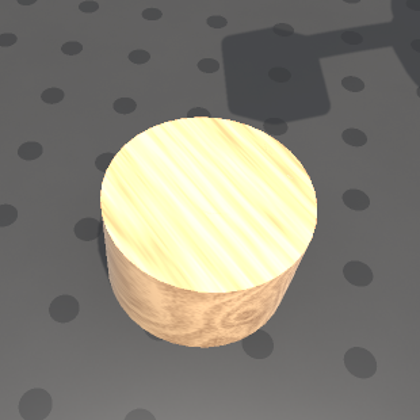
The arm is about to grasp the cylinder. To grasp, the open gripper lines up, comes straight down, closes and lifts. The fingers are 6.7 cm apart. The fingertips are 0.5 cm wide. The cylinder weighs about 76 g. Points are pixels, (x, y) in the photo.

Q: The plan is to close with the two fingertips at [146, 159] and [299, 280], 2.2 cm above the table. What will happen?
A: It's held firmly, and lifts cleanly.
